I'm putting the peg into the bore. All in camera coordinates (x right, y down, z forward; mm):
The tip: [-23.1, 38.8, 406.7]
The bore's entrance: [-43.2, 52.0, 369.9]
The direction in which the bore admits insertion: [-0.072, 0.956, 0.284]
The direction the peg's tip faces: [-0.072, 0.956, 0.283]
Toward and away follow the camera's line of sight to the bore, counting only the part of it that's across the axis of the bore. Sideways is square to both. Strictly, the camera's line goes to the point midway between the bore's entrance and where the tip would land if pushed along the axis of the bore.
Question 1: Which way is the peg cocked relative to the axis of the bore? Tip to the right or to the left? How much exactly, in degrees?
0.0°
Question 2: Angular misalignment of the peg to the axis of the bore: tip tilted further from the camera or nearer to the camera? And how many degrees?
0.0°
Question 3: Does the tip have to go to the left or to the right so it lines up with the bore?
left
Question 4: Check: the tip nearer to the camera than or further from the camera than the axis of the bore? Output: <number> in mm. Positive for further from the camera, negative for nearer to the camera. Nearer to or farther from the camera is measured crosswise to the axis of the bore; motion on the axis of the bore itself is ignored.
37.7
